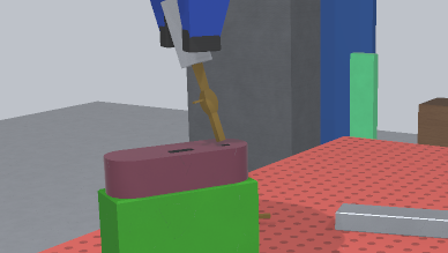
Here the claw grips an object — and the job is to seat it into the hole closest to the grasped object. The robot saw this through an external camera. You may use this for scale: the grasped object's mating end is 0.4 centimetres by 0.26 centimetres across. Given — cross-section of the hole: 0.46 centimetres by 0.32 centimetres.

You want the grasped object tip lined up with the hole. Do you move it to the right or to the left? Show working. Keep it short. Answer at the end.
Tip at (221, 140), hole at (225, 145)
Gap along the axis ≈ 2.5 mm
Pushed straight in, it lands at (221, 146)
Its miss has a component of 4.0 px to the left
Scale that way ≈ 2.04 px/mm
Offset = 4.0 / 2.04 = 2.0 mm
So: Right
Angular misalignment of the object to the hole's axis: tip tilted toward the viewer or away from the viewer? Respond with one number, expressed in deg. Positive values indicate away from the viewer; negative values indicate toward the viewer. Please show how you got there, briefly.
If it were straight, the object would be seen about 78° from end-on
It's seen about 88° from end-on
Its tail end leans 88 - 78 = 10° away from the viewer, so its tip points toward the viewer
So: -10
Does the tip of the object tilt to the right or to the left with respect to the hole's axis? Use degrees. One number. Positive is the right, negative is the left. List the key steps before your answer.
Tip at (221, 140)
30 mm back along its center line: (202, 82)
If it were straight, that would be at (219, 80)
The difference has a component of 16.8 px to the left
At about 2.08 px/mm, that's 16.8 / 2.08 = 8.1 mm
Its tail end leans asin(8.1 / 30) = 16° that way, so its tip points to the right
So: 16
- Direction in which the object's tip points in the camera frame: [0.29, 0.95, 0.10]
